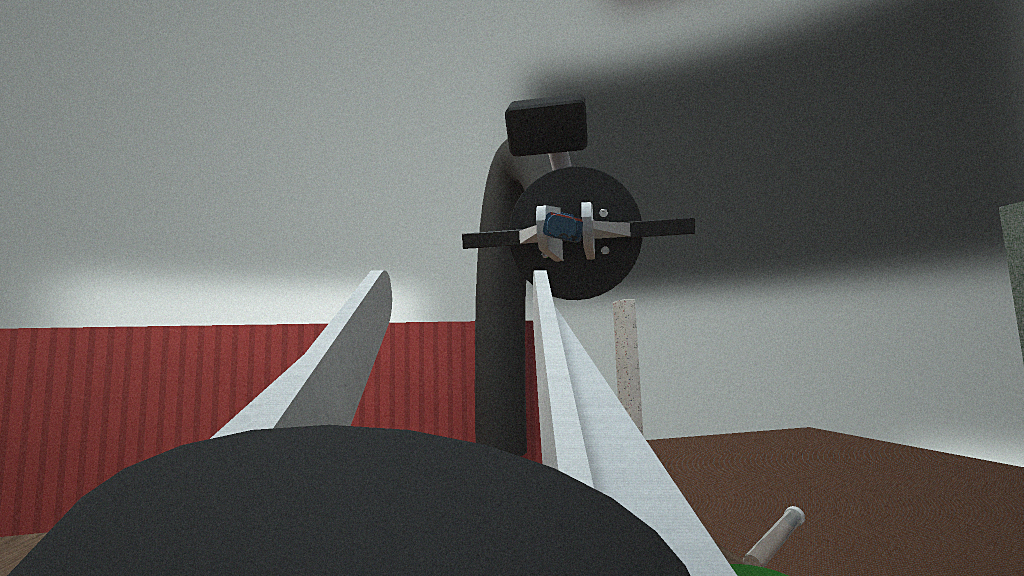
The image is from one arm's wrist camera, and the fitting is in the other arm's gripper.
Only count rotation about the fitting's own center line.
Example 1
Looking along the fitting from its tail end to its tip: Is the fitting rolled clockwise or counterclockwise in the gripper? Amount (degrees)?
Counterclockwise, 16°
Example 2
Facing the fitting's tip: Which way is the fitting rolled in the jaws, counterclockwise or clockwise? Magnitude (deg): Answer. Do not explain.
Clockwise, 16°
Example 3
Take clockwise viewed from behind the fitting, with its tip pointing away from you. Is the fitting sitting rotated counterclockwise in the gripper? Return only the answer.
Yes
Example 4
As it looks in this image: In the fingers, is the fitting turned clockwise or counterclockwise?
Clockwise
